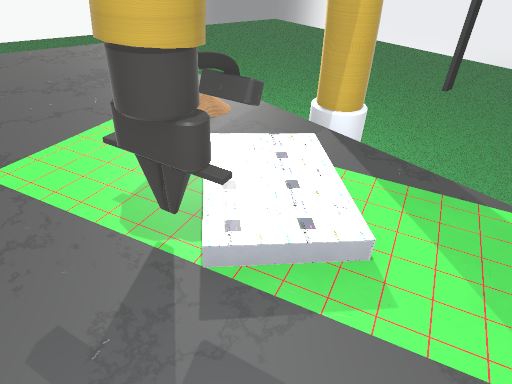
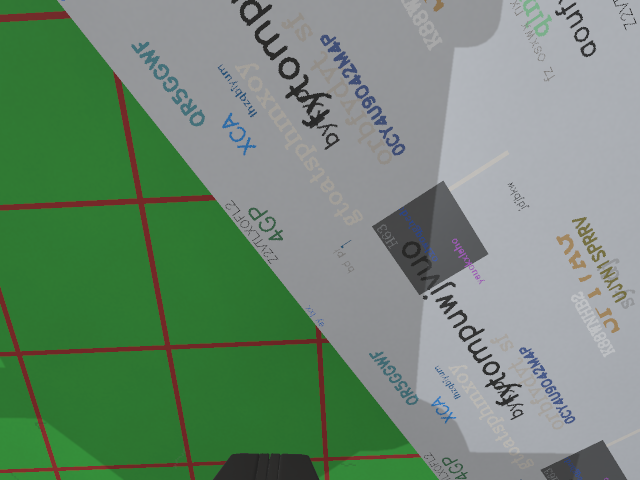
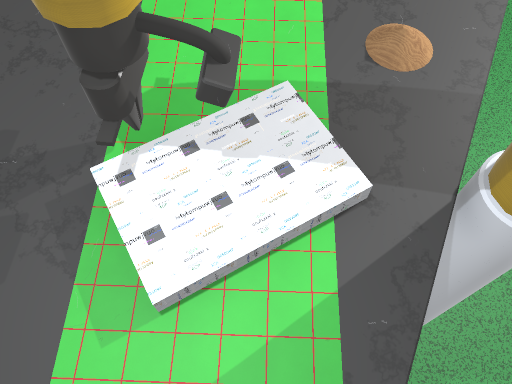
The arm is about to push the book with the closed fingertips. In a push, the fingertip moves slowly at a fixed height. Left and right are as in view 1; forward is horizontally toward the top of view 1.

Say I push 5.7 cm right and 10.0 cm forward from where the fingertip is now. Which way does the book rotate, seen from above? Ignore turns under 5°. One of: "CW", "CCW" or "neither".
CW
